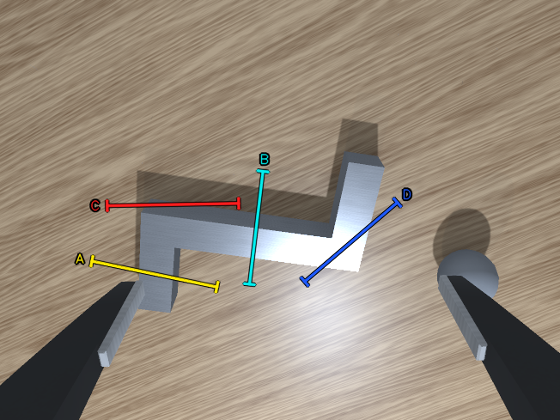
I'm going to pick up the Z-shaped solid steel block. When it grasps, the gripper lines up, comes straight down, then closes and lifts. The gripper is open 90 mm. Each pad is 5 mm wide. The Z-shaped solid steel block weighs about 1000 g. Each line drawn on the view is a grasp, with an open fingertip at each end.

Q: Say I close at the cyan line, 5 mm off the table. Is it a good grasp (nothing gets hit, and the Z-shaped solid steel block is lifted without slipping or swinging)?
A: Yes.
